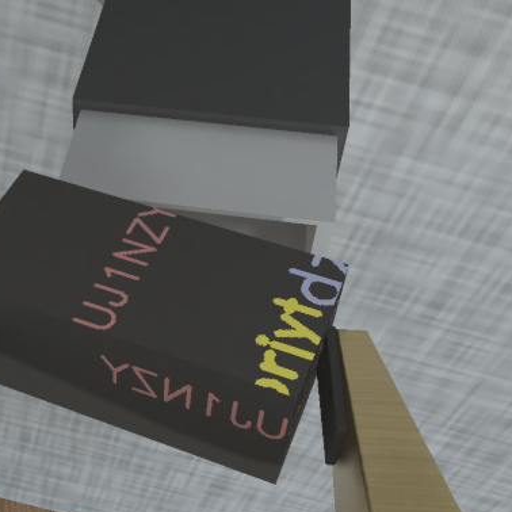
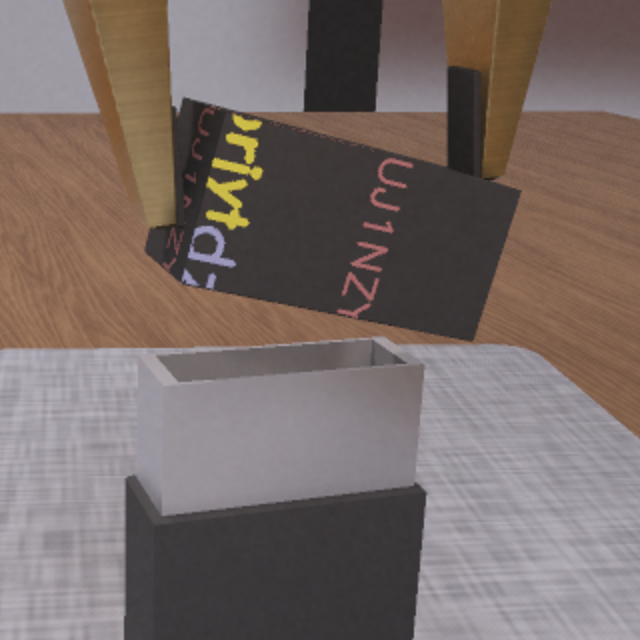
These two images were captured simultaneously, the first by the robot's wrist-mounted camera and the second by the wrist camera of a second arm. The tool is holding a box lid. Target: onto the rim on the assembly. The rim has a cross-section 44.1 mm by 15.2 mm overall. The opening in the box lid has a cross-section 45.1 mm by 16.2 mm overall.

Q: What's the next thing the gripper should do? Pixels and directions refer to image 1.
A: Swing the box lid's tail end 14° right, pivoting on its leading end. Move the box lid 2 mm right and 7 mm away from the camera. Then guide it straight on.

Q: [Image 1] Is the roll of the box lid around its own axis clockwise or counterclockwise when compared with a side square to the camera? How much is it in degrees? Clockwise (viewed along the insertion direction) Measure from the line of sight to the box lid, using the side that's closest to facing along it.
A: 17° counterclockwise
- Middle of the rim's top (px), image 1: [189, 242]
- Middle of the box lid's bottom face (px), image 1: [175, 263]
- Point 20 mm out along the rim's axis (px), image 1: [174, 334]
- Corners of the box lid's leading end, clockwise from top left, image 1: [24, 168], [349, 263], [324, 356], [34, 262]
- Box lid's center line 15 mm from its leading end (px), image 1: [136, 334]
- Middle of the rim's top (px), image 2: [281, 359]
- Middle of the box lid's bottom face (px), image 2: [308, 297]
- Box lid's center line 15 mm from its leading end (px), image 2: [335, 203]
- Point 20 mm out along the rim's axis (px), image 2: [287, 238]
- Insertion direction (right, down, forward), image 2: [-0.03, 0.95, 0.32]
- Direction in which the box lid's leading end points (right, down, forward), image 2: [-0.26, 0.94, 0.22]
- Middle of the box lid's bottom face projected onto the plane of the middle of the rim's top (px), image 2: [304, 373]
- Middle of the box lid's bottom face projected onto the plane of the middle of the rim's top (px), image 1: [185, 207]

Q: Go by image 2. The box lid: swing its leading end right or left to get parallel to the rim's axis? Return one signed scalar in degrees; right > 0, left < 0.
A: 13

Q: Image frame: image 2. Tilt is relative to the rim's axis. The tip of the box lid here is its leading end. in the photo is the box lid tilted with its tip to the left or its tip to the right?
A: left
